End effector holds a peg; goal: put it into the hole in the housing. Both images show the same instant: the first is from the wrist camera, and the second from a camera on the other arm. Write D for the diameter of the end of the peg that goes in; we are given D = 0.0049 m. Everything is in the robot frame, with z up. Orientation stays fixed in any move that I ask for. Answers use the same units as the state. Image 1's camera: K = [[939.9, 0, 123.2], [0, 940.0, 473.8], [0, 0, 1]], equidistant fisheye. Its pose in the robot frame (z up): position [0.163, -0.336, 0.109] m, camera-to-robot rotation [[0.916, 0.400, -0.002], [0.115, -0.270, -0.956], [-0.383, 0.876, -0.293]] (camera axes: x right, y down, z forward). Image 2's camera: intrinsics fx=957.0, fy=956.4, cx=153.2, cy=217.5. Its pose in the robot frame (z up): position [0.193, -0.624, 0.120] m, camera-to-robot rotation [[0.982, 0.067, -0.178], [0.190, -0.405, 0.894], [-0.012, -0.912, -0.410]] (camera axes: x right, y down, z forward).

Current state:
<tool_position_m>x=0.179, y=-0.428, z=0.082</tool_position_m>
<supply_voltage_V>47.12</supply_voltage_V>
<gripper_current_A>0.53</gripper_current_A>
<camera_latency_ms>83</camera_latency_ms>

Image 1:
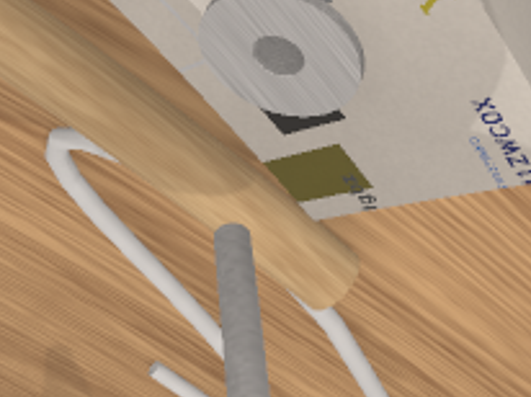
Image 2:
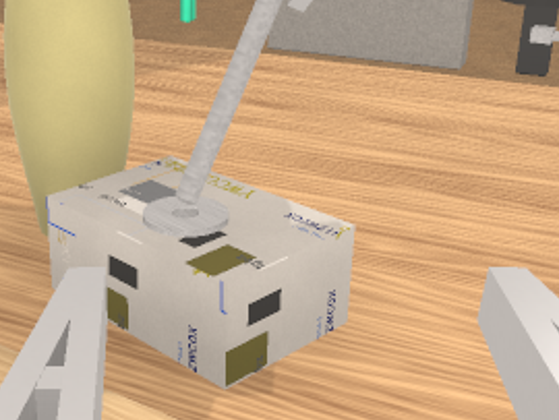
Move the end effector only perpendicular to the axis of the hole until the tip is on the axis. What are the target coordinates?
x=0.176, y=-0.406, z=0.082
